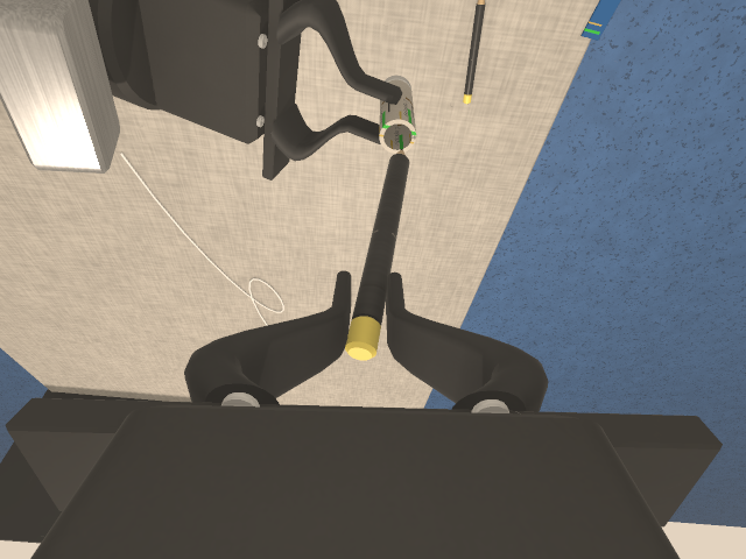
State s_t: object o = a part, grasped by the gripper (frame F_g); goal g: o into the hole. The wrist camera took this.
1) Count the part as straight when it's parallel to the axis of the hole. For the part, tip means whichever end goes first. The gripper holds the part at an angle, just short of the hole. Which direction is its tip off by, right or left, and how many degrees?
Right, 8 degrees
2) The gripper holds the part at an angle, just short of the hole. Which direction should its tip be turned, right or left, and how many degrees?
Left, 8 degrees
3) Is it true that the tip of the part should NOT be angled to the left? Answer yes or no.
no
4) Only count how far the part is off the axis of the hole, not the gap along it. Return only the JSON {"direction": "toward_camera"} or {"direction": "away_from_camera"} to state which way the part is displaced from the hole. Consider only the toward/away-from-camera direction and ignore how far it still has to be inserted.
{"direction": "toward_camera"}
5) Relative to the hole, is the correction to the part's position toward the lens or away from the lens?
Away from the lens
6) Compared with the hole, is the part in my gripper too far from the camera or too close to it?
It's too close to the camera.
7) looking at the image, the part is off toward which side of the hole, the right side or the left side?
the right side
